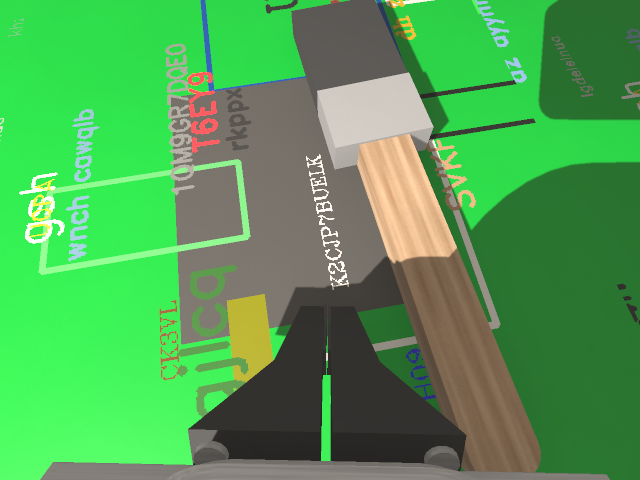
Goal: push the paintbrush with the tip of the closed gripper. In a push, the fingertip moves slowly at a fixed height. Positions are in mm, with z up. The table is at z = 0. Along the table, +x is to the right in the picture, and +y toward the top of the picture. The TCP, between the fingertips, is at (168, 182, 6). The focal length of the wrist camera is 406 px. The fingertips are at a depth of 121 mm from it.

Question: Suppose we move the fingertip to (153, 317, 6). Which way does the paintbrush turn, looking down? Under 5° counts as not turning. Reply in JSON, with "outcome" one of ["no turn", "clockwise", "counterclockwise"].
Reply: {"outcome": "no turn"}

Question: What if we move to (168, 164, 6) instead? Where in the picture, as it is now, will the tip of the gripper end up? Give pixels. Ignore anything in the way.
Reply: (327, 380)

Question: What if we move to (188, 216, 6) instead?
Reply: (387, 214)

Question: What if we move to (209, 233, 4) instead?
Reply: (443, 173)
